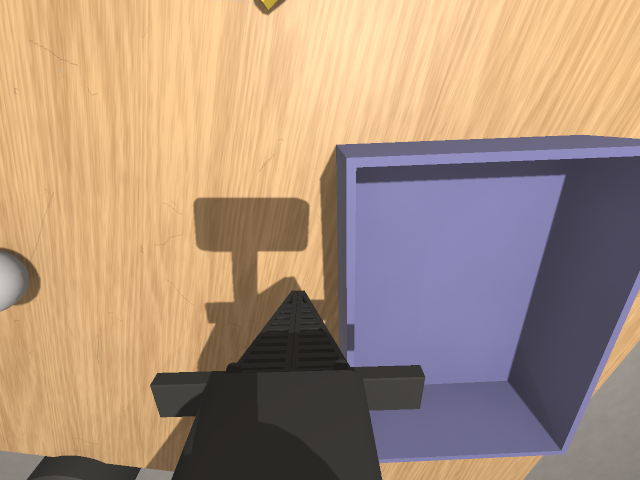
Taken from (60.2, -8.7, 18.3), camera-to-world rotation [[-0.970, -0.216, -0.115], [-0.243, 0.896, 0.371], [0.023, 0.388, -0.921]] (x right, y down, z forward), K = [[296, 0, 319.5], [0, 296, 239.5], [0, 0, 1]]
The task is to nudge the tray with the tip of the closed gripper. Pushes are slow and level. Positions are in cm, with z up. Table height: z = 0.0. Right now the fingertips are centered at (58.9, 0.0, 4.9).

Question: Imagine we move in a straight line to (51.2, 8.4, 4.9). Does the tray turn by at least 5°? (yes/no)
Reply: yes

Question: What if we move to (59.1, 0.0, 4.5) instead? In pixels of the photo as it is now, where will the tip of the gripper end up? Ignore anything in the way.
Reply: (295, 289)

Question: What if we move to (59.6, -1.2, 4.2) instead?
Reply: (291, 265)

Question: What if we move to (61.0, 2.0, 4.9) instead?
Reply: (252, 316)
